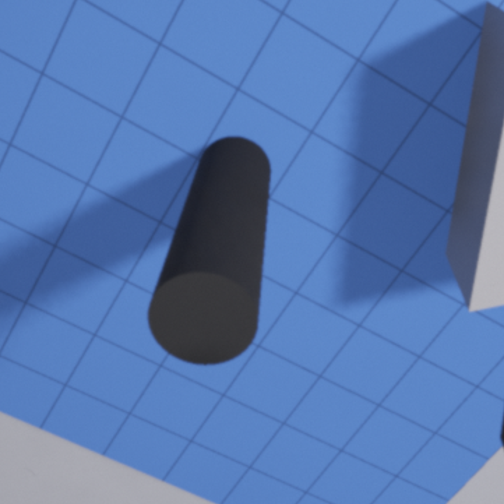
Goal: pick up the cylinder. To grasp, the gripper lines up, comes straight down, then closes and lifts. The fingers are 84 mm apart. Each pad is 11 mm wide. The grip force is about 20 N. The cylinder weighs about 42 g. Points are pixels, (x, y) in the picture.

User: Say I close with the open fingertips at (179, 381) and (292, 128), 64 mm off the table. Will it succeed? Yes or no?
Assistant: Yes
